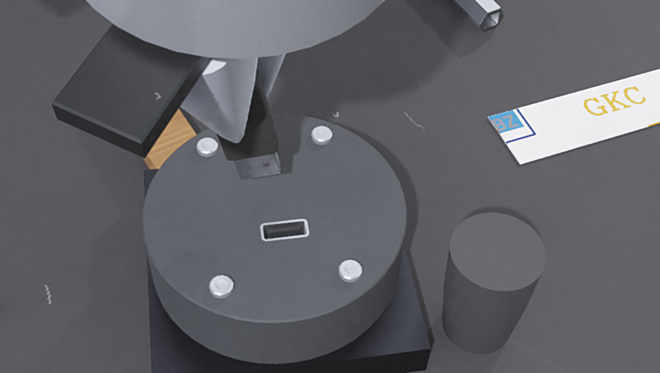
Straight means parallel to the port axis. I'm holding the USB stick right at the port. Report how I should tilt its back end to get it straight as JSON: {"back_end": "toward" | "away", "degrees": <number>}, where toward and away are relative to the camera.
{"back_end": "away", "degrees": 5}
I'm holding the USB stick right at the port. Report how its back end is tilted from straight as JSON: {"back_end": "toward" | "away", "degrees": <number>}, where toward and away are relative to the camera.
{"back_end": "toward", "degrees": 5}
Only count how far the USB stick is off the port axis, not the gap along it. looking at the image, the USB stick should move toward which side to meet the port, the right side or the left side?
the right side
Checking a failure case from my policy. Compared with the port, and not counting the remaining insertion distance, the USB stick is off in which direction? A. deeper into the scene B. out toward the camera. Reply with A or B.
A
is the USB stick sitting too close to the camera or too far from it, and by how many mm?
too far from the camera, 12.4 mm
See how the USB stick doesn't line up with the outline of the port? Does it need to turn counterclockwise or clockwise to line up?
counterclockwise
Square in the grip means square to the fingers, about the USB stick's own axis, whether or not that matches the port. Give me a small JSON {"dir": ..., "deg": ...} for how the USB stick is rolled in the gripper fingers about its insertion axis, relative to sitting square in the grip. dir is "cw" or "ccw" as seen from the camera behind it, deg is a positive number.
{"dir": "ccw", "deg": 32}
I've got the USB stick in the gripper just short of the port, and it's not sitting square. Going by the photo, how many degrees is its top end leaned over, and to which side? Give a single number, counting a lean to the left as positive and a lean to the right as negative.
9°
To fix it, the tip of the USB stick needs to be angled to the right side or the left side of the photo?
It needs to be angled to the left side.
